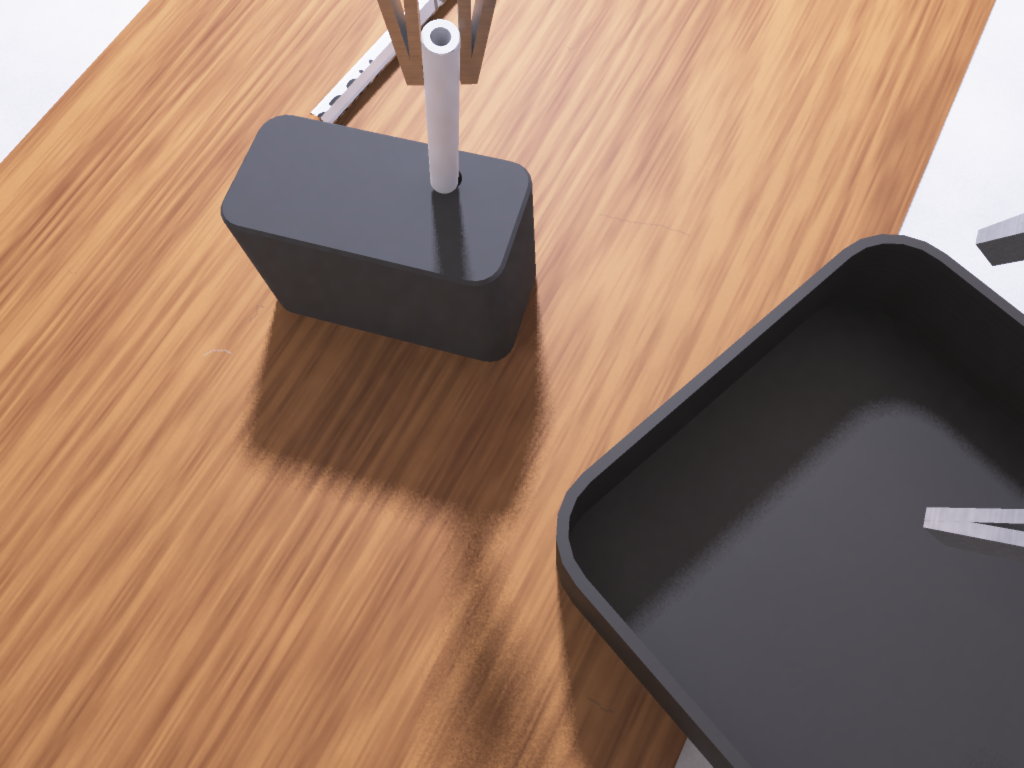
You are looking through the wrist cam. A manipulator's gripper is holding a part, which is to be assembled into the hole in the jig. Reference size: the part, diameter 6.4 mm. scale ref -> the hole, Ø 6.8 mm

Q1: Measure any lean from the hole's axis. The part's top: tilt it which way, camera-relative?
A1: Away from the camera.

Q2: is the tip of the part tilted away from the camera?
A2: yes

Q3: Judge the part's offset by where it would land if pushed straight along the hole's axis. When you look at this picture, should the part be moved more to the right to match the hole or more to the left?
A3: right

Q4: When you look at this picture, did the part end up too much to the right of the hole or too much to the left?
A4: left

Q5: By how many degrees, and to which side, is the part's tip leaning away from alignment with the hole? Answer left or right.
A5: 5 degrees, left

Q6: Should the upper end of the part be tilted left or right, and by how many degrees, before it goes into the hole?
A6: Left, 5 degrees

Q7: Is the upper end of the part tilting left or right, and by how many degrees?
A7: Right, 5 degrees

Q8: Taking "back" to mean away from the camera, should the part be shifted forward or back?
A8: back

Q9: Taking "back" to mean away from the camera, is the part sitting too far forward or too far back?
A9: too far forward

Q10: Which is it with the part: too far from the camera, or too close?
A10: Too close to the camera, 2 mm.
